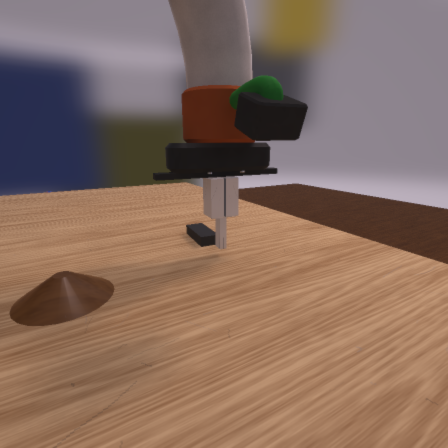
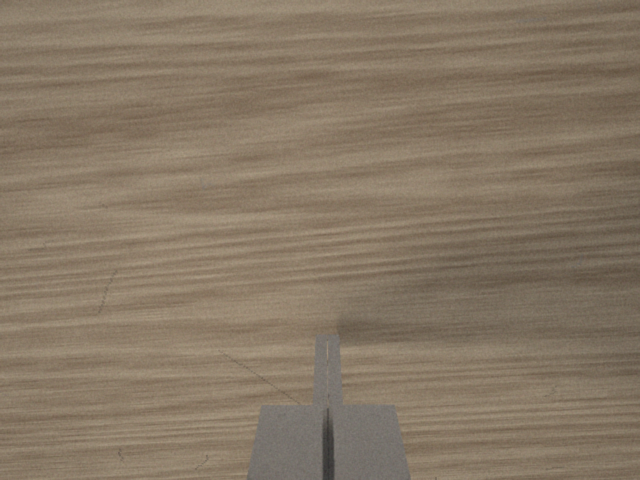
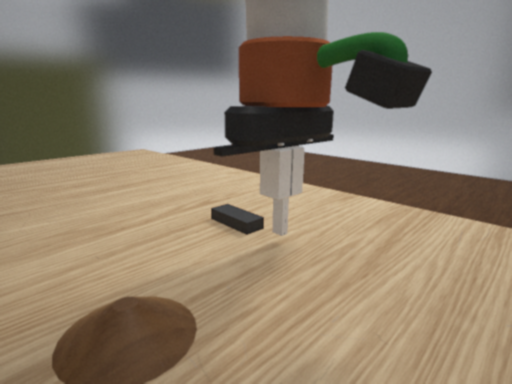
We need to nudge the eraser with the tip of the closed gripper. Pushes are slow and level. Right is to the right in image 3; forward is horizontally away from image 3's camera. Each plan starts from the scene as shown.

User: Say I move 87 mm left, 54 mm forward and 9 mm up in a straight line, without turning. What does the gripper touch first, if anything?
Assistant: The eraser

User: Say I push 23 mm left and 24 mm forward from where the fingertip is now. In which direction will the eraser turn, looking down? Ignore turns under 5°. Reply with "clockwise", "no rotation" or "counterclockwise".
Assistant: no rotation

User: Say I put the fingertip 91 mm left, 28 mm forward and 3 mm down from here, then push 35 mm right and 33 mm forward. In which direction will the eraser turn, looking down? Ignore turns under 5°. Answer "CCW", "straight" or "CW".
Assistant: CW

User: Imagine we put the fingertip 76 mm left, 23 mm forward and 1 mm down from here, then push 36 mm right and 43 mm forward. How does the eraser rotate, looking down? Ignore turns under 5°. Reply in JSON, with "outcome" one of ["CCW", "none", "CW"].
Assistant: {"outcome": "CW"}

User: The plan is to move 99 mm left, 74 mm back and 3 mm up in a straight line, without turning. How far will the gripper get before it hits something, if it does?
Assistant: All the way

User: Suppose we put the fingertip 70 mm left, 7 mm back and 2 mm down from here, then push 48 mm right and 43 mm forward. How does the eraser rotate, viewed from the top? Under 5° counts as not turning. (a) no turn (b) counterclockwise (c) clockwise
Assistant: b

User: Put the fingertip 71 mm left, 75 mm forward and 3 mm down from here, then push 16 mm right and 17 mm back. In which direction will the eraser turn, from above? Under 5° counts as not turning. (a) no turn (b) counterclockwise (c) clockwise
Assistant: a

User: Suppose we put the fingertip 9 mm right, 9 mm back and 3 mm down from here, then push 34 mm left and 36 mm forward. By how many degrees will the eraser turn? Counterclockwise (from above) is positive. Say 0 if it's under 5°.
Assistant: 0

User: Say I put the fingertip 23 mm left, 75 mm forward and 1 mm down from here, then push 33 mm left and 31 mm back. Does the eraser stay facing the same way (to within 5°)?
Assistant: No

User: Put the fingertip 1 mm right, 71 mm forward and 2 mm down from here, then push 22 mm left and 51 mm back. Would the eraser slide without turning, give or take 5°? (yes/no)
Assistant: no

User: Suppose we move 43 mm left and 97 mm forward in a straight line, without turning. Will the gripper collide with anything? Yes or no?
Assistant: Yes

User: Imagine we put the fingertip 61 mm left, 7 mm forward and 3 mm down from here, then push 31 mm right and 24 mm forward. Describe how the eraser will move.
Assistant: It slides, and turns counterclockwise by about 25° (seen from above).

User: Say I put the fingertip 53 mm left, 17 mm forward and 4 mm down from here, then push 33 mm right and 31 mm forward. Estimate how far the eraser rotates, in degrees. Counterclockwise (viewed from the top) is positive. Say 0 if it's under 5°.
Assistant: 48

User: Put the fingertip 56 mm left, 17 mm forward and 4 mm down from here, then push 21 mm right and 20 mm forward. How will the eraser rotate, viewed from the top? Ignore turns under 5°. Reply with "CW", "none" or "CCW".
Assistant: CCW

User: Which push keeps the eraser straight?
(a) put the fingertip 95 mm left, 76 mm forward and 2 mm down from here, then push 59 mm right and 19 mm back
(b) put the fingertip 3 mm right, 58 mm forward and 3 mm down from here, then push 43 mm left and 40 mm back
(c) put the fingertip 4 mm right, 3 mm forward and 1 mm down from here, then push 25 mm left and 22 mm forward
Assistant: (c)
